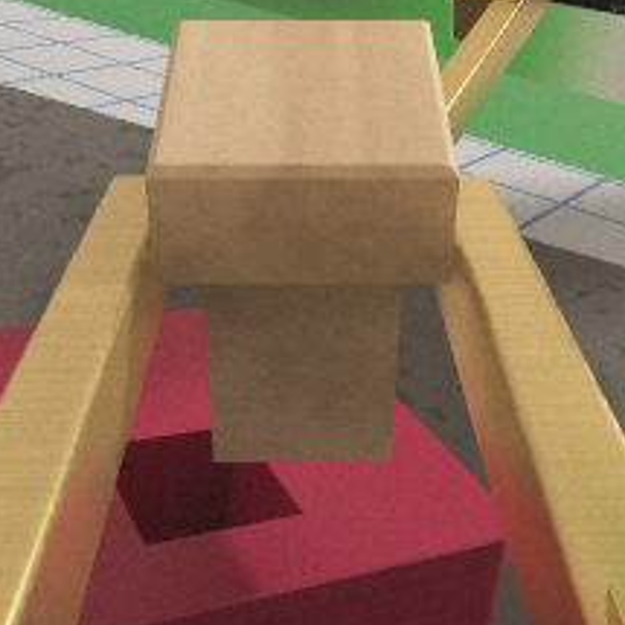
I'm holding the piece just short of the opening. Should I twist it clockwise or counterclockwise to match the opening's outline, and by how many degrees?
Counterclockwise, 25 degrees.
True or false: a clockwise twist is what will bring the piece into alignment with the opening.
False
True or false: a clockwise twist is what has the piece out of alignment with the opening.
True
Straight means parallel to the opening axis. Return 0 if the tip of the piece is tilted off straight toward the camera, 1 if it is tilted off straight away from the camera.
1
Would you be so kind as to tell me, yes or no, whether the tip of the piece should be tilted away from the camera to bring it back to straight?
No
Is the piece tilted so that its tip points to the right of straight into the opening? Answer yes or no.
yes
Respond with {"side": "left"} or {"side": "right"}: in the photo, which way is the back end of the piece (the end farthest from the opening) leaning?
{"side": "left"}
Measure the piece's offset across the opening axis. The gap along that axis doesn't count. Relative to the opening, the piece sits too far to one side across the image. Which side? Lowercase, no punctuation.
right
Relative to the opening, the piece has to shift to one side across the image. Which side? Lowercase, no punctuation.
left
